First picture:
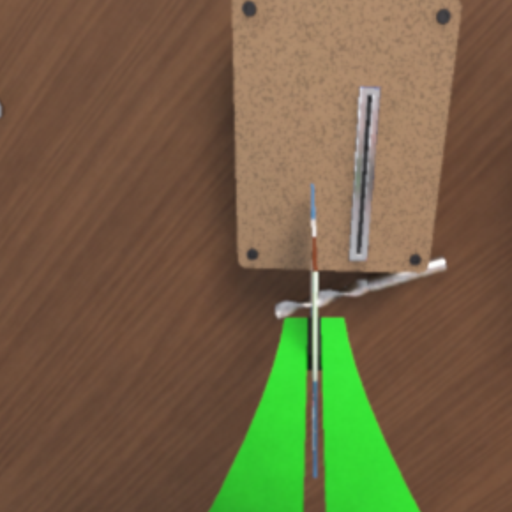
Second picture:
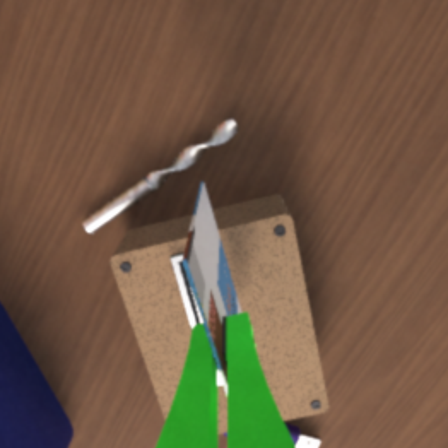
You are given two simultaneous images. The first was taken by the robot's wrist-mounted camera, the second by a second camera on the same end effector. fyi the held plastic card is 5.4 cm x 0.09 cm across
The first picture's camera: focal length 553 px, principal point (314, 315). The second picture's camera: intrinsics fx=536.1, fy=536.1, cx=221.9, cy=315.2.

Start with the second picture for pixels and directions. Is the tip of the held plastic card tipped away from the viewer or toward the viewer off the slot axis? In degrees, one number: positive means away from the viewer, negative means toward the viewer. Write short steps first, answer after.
If it were straight, the held plastic card would be seen about 18° from end-on
It's seen about 18° from end-on
Its rear end leans 18 - 18 = 0°
Final answer: 0

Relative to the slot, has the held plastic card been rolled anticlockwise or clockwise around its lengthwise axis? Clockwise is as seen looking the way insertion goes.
anticlockwise

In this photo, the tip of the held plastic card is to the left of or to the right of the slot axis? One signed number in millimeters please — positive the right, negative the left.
+7.9

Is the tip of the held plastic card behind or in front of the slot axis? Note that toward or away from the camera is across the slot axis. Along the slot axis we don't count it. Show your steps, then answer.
Tip at (223, 252), slot at (198, 324)
Gap along the axis ≈ 3.0 mm
Pushed straight in, it lands at (223, 249)
Its miss has a component of 76.3 px toward the viewer
Scale that way ≈ 2.38 px/mm
Offset = 76.3 / 2.38 = 32.1 mm
Final answer: in front
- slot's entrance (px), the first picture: (364, 180)
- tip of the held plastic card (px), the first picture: (312, 258)
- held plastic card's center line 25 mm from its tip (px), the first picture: (313, 283)
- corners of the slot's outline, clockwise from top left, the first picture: (367, 97), (372, 98), (361, 253), (356, 253)
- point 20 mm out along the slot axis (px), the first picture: (369, 192)
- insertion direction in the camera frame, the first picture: [0.00, -0.41, 0.91]
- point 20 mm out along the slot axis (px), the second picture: (196, 348)
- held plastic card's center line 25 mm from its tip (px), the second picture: (222, 275)
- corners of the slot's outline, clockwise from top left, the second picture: (178, 264), (182, 263), (216, 379), (212, 380)
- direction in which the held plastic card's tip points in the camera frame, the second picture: [0.01, -0.42, 0.91]
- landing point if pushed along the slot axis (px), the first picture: (312, 255)
